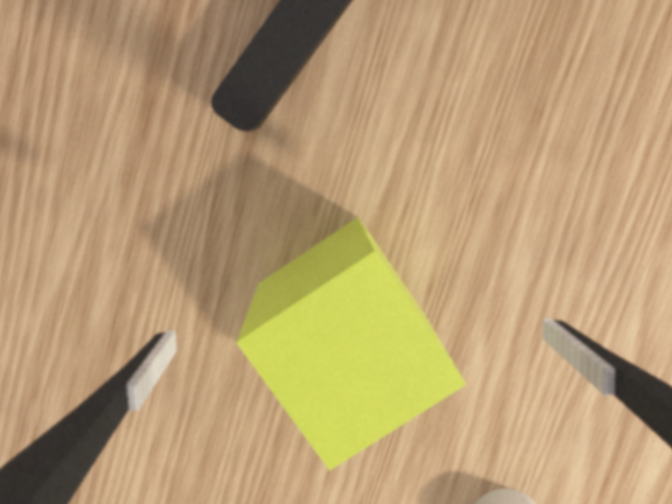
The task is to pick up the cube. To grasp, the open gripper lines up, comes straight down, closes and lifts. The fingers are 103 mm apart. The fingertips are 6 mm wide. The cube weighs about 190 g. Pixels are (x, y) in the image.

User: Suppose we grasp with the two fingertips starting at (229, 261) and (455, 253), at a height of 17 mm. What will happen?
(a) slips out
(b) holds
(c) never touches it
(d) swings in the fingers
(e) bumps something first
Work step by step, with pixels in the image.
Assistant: Way in: clear.
The fingers overlap it by 43 mm from their tips.
They meet a corner or a slope.
That's too steep for friction to hold.
Answer: a
